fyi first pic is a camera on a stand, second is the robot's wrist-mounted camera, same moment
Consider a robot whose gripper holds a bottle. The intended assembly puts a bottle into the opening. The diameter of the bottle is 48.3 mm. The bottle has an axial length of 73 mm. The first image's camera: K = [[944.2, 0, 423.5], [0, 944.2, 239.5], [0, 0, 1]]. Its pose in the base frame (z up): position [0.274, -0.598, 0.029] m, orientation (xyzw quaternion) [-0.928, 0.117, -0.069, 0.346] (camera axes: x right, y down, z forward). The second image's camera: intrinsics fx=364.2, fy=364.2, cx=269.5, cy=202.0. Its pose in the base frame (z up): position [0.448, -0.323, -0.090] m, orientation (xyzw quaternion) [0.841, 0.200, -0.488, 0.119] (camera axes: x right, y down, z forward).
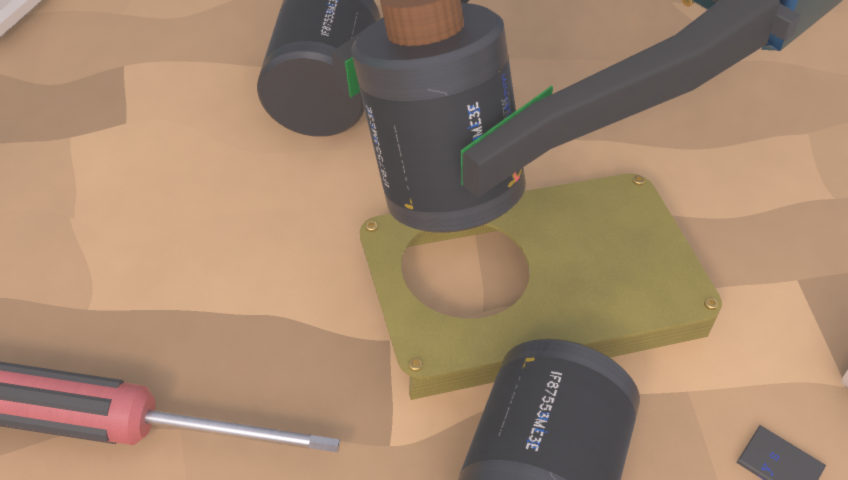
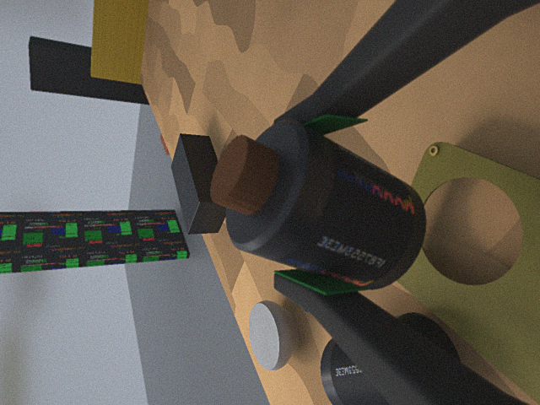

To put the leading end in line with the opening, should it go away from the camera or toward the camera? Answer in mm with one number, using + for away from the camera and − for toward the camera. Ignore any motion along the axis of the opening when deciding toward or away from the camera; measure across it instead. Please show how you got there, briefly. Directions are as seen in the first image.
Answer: The first image: leading end at (456, 196), opening at (465, 266)
The second image: leading end at (377, 233), opening at (463, 230)
Let g be the gap along the axis, d the offset away from the first image's camera, and s the offset to the right in the first image
s ≈ -6.1 mm
In the first image it looks 23.6 mm out along the axis: 0.64 g + 0.77 d + 0.01 s = 23.6
In the second image it looks 32.1 mm out along the axis: 0.54 g - 0.7 d - 0.47 s = 32.1
Solving: g = 45.2 mm, d = -6.9 mm
=> 6.9
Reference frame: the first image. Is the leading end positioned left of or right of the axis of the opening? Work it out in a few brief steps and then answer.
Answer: Leading end at (456, 196), opening at (465, 266)
Gap along the axis ≈ 45.3 mm
Pushed straight in, it lands at (448, 278)
Its miss has a component of 15.9 px left
Scale that way ≈ 2.6 px/mm
Offset = 15.9 / 2.6 = 6.1 mm
=> left
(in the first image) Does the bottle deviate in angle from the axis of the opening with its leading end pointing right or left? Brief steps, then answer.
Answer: Leading end at (456, 196)
50 mm back along its center line: (432, 63)
If it were straight, that would be at (468, 83)
The difference has a component of 39.6 px left
At about 3.21 px/mm, that's 39.6 / 3.21 = 12.3 mm
Its rear end leans asin(12.3 / 50) = 14° that way, so its leading end points right
=> right
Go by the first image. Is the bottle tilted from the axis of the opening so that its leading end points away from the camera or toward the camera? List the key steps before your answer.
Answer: If it were straight, the bottle would be seen about 44° from end-on
It's seen about 59° from end-on
Its rear end leans 59 - 44 = 15° away from the camera, so its leading end points toward the camera
=> toward
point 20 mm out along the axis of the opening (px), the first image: (469, 232)
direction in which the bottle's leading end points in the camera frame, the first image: [0.18, 0.82, 0.54]
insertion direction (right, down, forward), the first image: [-0.05, 0.66, 0.75]
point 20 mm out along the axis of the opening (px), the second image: (435, 232)
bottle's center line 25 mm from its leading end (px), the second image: (335, 215)
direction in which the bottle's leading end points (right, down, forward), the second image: [0.81, 0.33, 0.48]
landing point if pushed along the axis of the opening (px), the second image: (445, 229)
